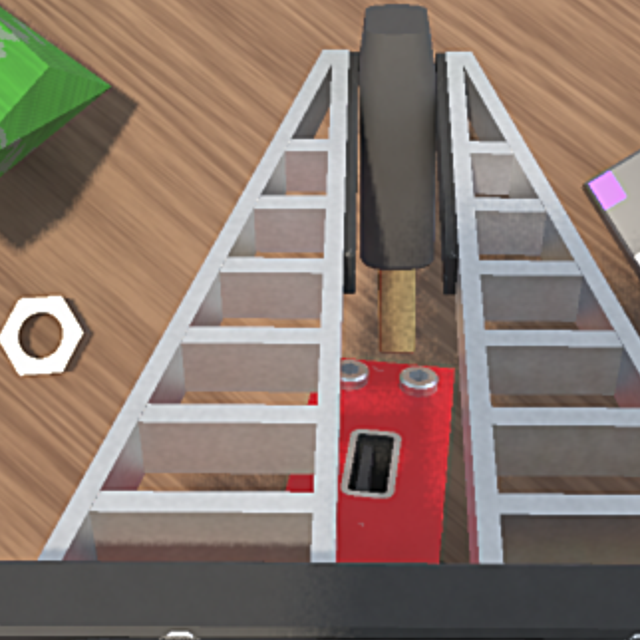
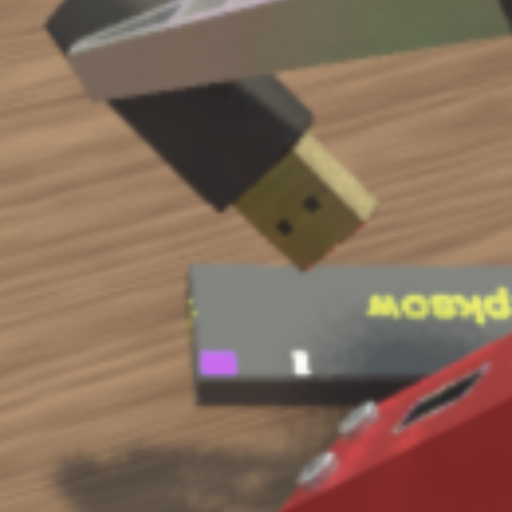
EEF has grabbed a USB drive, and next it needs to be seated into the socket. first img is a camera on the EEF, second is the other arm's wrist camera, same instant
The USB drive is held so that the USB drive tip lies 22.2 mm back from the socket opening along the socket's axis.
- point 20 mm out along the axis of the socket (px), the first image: (379, 332)
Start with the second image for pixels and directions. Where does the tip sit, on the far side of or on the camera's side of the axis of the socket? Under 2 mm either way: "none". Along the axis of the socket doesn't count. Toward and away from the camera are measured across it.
none
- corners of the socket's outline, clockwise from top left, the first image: (357, 433), (394, 436), (386, 494), (347, 490)
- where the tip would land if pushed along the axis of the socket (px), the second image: (463, 380)
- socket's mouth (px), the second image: (440, 399)
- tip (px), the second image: (340, 240)
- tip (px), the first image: (395, 330)
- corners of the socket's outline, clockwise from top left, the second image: (417, 404), (485, 368), (464, 394), (396, 430)
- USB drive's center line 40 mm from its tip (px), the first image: (396, 31)
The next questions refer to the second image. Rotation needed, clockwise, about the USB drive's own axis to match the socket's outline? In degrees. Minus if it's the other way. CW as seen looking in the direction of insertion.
6
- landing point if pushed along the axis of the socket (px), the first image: (386, 476)
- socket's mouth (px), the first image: (371, 462)
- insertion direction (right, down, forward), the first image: [-0.06, 0.95, 0.30]
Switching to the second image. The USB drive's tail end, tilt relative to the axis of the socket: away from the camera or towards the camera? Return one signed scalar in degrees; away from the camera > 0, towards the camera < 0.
-1
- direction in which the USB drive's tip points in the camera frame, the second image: [0.73, 0.67, 0.16]
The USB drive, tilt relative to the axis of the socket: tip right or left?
right
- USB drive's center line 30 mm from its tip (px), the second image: (155, 55)
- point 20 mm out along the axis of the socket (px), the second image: (330, 273)
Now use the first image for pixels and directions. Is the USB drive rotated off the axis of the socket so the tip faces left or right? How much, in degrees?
right, 3°
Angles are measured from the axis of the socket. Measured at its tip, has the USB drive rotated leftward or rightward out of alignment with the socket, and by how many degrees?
Rightward, 3°
